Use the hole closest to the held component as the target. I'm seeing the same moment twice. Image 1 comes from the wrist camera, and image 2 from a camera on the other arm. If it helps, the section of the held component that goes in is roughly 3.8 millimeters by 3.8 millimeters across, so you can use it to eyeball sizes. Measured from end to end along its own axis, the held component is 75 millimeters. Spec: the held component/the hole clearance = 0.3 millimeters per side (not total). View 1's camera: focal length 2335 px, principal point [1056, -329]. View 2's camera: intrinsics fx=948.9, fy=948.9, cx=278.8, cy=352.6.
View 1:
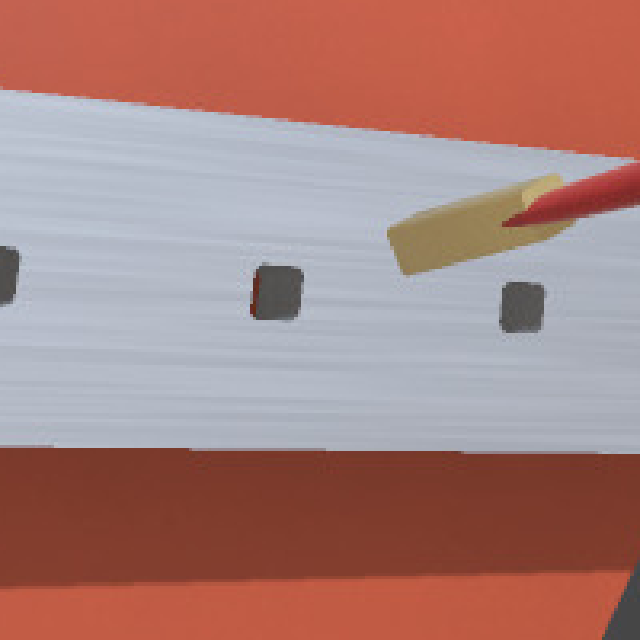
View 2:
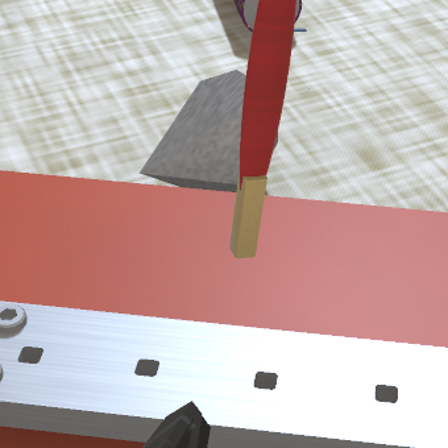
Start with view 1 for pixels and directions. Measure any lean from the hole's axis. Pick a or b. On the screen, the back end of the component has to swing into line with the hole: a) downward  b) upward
a
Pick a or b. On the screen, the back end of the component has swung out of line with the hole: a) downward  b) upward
b
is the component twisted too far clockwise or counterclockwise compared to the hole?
counterclockwise
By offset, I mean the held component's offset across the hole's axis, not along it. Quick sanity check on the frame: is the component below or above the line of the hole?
Above
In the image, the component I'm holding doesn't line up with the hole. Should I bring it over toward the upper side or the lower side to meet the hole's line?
lower
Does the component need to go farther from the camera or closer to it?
Farther from the camera, by 4.3 mm.
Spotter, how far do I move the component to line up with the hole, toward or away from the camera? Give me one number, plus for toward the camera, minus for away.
-4.3 mm
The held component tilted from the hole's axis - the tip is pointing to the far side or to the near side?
Near side
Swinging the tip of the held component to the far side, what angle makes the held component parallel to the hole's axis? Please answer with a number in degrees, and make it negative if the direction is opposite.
7.0
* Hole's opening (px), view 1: [277, 292]
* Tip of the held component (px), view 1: [413, 243]
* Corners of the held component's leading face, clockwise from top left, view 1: [383, 229], [423, 209], [442, 257], [402, 279]
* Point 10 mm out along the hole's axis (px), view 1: [337, 290]
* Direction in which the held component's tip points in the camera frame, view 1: [-0.77, 0.30, 0.57]
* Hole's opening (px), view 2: [265, 380]
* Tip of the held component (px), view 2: [242, 251]
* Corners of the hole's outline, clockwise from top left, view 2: [256, 371], [278, 373], [275, 390], [252, 387]
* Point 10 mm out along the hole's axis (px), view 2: [266, 344]
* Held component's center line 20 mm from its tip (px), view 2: [257, 145]
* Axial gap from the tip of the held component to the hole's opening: 29.3 mm
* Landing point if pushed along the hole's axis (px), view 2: [243, 368]
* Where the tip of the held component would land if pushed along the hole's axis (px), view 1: [226, 257]
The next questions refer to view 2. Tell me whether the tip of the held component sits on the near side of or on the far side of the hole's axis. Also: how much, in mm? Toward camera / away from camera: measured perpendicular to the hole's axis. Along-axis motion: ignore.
3.1 mm to the far side
